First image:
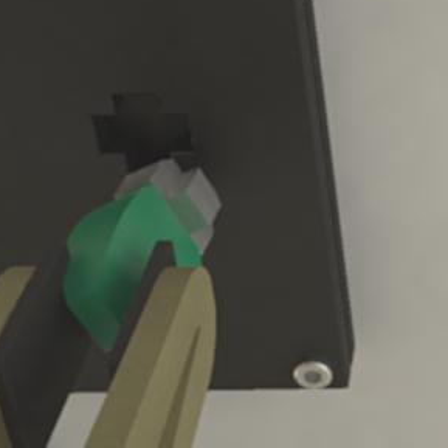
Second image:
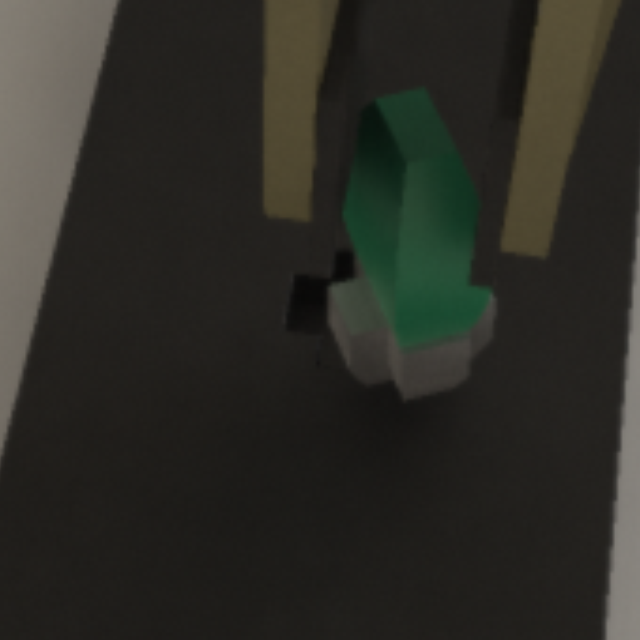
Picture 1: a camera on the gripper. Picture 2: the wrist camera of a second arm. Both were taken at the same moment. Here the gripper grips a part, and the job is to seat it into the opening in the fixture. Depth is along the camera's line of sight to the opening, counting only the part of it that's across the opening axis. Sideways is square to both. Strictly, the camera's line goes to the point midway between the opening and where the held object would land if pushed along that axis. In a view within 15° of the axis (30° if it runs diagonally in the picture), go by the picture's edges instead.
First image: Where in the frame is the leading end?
[178, 191]
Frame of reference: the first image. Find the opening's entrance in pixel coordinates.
[142, 134]
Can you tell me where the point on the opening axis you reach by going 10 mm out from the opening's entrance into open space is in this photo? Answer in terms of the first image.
[123, 173]
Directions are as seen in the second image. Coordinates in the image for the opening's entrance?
[362, 309]
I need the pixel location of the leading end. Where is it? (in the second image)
[410, 354]
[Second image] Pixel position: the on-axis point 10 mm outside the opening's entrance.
[367, 249]
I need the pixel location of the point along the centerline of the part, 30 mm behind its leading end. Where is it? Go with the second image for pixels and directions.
[415, 132]
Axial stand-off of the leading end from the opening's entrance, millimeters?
4 mm
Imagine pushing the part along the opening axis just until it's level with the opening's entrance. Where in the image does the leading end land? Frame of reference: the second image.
[407, 379]
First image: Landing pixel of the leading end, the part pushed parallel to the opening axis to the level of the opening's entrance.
[185, 174]
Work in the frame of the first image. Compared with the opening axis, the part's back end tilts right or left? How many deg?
Left, 6°
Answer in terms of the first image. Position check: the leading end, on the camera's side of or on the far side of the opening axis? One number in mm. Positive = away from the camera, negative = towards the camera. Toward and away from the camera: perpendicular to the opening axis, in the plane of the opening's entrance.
+4
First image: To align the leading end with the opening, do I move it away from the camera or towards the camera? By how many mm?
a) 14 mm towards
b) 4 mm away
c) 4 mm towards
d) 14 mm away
c
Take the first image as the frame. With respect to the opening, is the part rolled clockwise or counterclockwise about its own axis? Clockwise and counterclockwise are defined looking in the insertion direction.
Counterclockwise
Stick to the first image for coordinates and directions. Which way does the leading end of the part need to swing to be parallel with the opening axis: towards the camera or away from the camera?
Towards
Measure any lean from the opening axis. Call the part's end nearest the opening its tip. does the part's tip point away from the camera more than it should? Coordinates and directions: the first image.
yes
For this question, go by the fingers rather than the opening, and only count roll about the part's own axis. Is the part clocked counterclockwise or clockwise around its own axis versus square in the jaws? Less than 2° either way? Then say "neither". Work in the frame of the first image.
Counterclockwise
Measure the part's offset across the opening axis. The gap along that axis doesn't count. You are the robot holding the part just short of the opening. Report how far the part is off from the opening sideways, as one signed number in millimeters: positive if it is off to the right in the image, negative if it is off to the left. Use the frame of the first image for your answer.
+9 mm
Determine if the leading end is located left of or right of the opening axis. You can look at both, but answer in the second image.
Right
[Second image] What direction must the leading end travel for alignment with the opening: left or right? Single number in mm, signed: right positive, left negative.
-5
